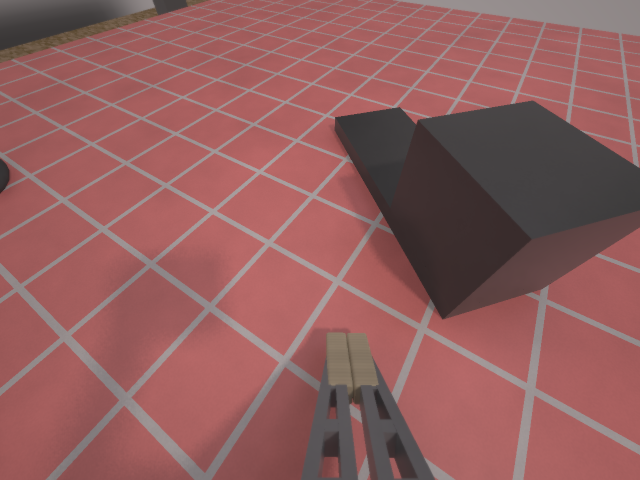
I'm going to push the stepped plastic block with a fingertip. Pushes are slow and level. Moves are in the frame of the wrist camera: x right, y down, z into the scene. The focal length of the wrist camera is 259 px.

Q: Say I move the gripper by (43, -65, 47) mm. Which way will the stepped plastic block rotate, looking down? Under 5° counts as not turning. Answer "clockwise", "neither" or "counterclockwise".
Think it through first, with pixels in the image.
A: The push goes from (345, 340) to (409, 201).
In the image, it goes mostly up.
The center of mass is at (457, 195). Projected to the push's height, it's at (445, 216).
The push's line passes left of the center of mass.
Pushing up, left of the center of mass, turns it clockwise.
Answer: clockwise
